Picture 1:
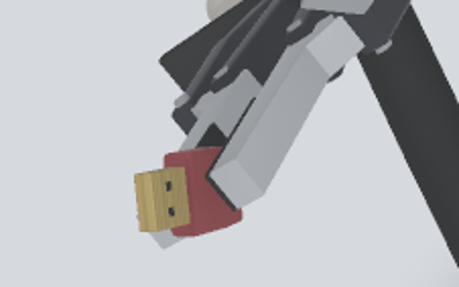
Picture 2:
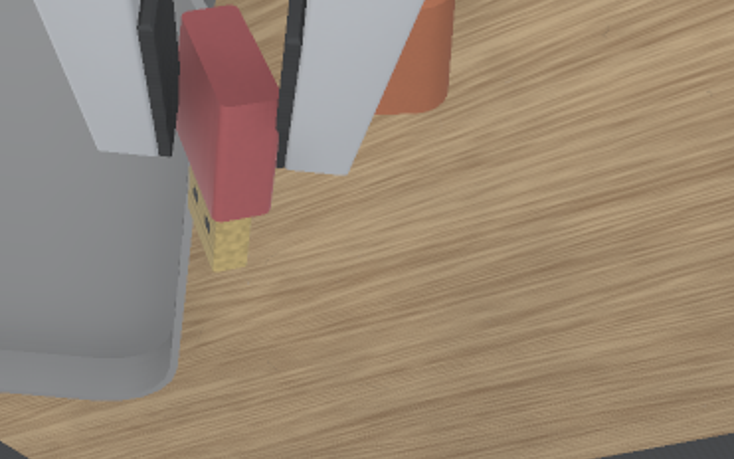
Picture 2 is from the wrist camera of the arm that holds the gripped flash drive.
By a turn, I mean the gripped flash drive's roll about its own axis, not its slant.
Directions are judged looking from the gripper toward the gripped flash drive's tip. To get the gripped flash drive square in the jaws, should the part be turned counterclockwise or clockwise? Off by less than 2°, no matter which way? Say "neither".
clockwise
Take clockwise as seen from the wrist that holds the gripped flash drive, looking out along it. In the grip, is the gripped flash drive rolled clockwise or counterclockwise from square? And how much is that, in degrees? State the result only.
23° counterclockwise
